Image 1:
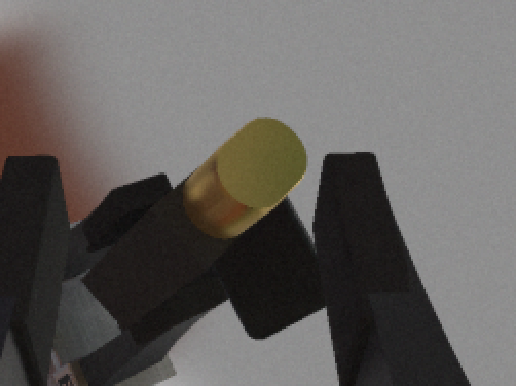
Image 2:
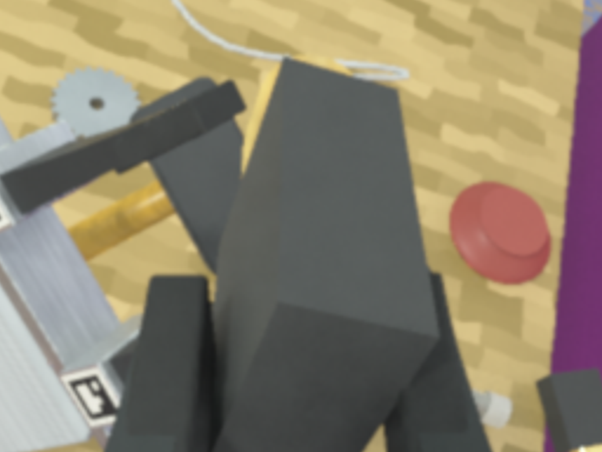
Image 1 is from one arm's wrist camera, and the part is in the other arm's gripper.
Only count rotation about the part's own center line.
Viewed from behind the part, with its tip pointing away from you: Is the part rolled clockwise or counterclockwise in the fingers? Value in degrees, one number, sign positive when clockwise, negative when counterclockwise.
+18

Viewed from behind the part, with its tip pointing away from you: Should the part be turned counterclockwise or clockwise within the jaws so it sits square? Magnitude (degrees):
Counterclockwise, 18 deg

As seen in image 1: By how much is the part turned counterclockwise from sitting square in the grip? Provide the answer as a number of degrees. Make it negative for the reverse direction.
+18

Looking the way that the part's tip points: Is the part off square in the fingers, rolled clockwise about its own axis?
Yes

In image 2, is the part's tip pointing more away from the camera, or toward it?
Away
